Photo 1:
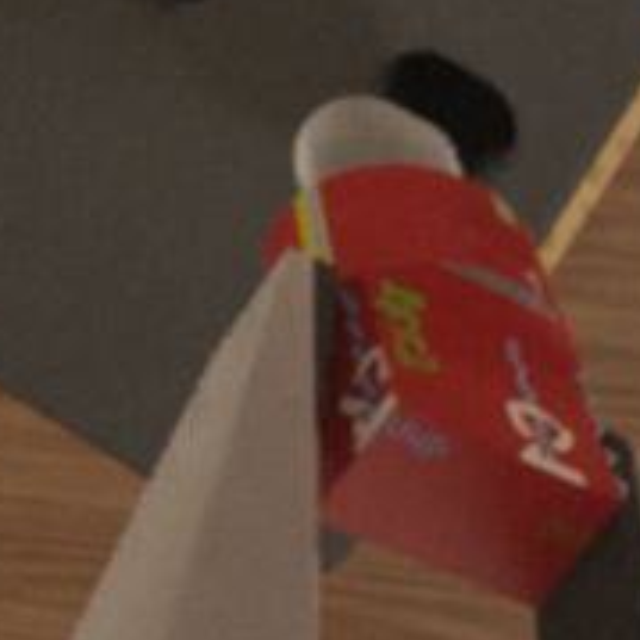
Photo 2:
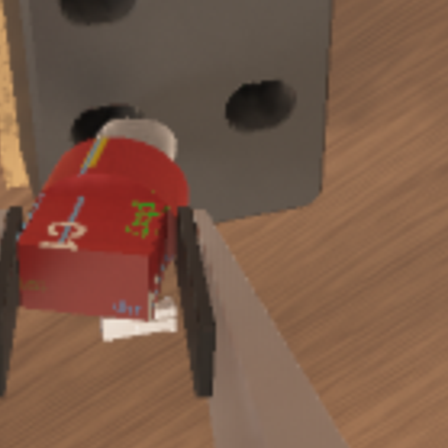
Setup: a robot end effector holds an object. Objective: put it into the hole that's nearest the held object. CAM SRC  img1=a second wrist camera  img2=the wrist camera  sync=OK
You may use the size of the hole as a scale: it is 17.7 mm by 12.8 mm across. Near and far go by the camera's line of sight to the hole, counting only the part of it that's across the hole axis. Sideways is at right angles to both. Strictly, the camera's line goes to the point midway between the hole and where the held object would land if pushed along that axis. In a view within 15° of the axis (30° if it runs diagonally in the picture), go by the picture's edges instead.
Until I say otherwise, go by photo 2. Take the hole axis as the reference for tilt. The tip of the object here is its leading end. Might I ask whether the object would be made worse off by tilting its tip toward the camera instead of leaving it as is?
No
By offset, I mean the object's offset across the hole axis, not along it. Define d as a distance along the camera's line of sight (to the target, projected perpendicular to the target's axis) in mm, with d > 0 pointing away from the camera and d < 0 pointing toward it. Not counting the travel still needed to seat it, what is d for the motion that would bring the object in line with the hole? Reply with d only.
1.9
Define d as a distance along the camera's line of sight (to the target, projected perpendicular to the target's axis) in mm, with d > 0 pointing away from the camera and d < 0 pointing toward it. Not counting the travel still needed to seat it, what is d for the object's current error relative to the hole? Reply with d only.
-1.9
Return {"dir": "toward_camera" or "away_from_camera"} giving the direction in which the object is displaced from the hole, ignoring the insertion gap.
{"dir": "toward_camera"}
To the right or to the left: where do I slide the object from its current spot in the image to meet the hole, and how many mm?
To the left, 4.3 mm
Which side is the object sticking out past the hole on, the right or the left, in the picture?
right
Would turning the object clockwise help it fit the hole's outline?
No.
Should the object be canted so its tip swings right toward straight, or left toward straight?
Left
